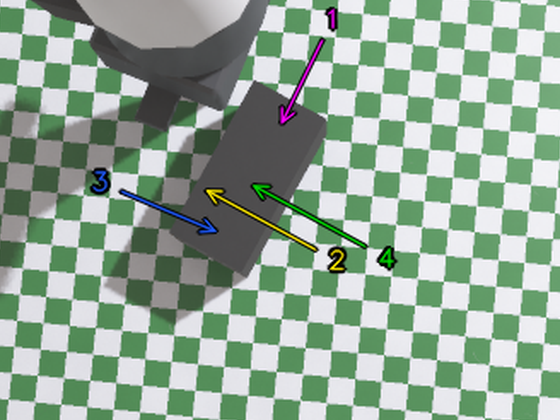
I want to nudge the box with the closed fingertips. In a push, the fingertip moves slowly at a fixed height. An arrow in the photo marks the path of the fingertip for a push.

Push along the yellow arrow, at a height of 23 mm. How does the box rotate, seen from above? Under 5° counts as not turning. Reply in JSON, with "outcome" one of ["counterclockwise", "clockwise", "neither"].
{"outcome": "clockwise"}
